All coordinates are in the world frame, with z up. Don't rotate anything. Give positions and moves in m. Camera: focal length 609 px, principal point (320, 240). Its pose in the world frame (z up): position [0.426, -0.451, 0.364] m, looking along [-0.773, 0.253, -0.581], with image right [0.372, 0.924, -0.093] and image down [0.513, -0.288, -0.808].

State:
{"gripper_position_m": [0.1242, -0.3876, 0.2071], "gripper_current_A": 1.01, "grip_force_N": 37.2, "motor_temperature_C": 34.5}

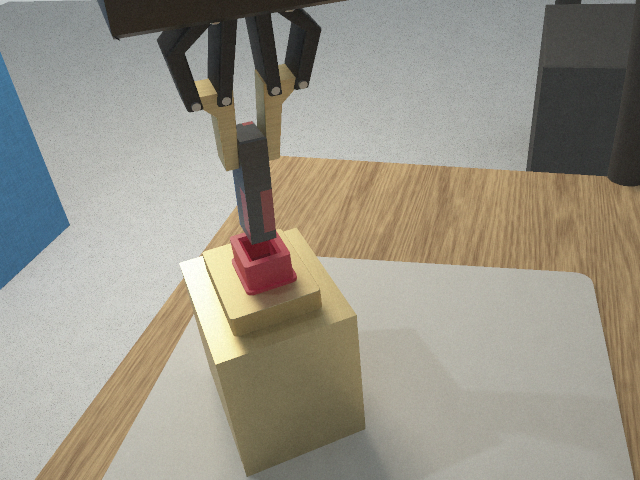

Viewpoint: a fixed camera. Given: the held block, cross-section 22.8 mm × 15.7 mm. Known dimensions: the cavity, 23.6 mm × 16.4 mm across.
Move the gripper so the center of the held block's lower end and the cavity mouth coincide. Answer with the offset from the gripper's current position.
[-0.0011, -0.0007, -0.0102]
